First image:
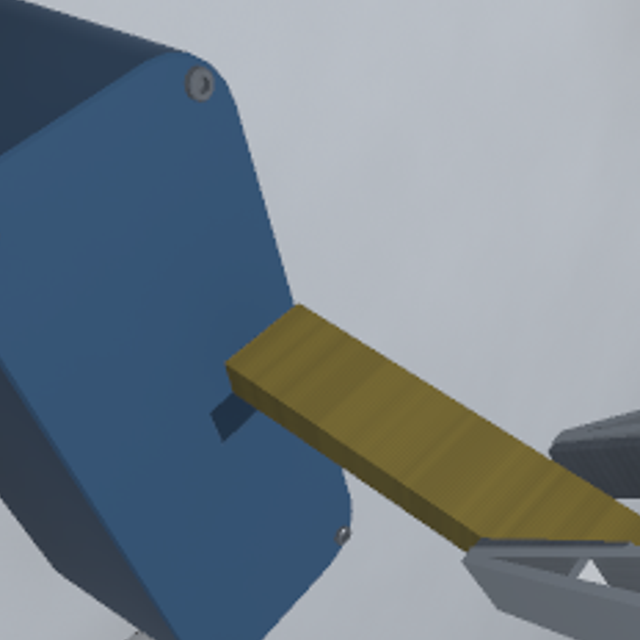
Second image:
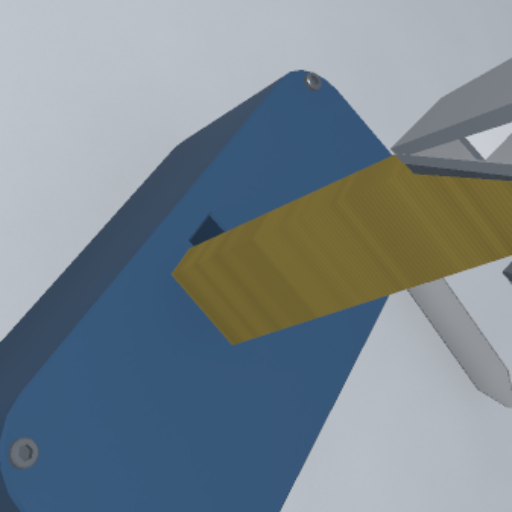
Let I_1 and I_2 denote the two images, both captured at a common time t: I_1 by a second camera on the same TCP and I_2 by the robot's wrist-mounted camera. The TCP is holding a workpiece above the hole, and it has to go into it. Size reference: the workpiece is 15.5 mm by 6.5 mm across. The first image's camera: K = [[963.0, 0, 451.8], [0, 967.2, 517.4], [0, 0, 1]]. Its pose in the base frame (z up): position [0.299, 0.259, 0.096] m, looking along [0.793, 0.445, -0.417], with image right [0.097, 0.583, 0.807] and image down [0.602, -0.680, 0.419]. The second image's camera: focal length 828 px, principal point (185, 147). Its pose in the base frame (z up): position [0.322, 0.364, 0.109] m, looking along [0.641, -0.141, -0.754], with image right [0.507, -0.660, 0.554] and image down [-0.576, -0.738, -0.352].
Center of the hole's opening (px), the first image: (252, 397)
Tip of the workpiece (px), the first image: (265, 346)
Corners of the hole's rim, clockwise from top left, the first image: (211, 413), (280, 351), (290, 382), (224, 444)
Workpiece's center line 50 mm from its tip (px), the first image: (532, 522)
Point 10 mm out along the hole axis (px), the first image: (298, 420)
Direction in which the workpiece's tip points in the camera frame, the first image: [-0.78, -0.53, 0.34]
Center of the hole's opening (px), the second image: (231, 260)
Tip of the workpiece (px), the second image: (209, 296)
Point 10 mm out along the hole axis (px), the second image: (266, 245)
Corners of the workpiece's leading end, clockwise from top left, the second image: (188, 249), (246, 317), (231, 345), (170, 274)
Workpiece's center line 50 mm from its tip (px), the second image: (484, 190)
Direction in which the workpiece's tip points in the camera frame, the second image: [-0.65, 0.38, 0.66]
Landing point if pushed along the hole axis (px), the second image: (189, 304)
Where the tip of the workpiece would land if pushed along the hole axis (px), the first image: (237, 333)
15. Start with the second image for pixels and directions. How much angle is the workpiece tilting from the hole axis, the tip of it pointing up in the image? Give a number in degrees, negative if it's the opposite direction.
-0.3
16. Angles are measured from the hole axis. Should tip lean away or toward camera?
away
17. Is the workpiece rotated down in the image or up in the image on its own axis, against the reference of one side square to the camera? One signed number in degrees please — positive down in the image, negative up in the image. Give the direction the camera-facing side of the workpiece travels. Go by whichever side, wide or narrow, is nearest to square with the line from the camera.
27.4
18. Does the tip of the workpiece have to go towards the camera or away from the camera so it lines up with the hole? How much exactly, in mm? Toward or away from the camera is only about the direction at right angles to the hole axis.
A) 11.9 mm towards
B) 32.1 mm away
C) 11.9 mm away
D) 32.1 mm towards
C
